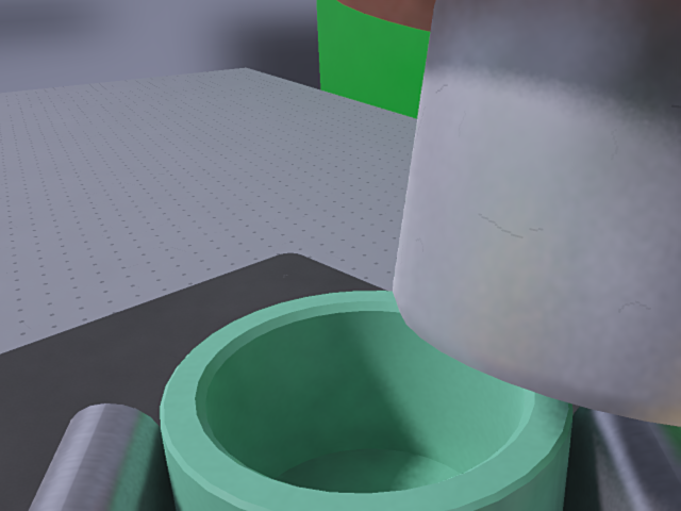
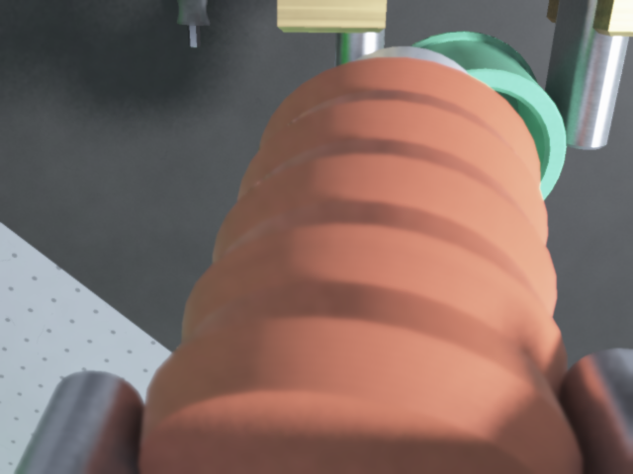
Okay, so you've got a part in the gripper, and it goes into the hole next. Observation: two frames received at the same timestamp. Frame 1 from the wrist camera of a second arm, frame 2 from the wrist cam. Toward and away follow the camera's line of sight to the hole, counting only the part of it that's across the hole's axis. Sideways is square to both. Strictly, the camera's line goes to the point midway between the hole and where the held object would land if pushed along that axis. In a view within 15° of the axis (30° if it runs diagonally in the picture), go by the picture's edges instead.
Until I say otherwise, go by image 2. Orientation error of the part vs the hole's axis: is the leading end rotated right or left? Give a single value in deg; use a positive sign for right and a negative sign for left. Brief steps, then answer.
Leading end at x=402, y=120
50 mm back along its center line: x=370, y=334
If it were straight, that would be at x=452, y=285
The difference has a component of 98.2 px left
At about 8.63 px/mm, that's 98.2 / 8.63 = 11.4 mm
Its rear end leans asin(11.4 / 50) = 13° that way, so its leading end points right
Answer: 13

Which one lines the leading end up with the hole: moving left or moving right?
Right

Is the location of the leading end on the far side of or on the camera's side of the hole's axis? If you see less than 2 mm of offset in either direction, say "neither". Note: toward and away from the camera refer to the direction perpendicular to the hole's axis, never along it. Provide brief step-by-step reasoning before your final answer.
Image 2: leading end at x=402, y=120, hole at x=471, y=161
Image 1: leading end at x=594, y=335, hole at x=362, y=375
Let g be the gap along the axis, d the offset away from image 2's camera, and s the offset to the right in image 2
s ≈ -8.9 mm
In image 2 it looks -12.0 mm out along the axis: 0.47 g + 0.88 d + 0.06 s = -12.0
In image 1 it looks 2.2 mm out along the axis: 0.84 g + 0.49 d - 0.24 s = 2.2
Solving: g = 11.2 mm, d = -19.0 mm
Answer: Camera's side

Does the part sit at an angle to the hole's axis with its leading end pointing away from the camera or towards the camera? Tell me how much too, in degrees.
Towards, 4 degrees
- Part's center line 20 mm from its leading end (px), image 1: x=661, y=37
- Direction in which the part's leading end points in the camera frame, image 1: [-0.12, 0.96, 0.24]
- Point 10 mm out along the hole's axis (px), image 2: x=481, y=183
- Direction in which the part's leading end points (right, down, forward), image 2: [0.19, -0.66, 0.73]
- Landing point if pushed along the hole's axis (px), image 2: x=396, y=99
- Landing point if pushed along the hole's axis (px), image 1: x=579, y=460
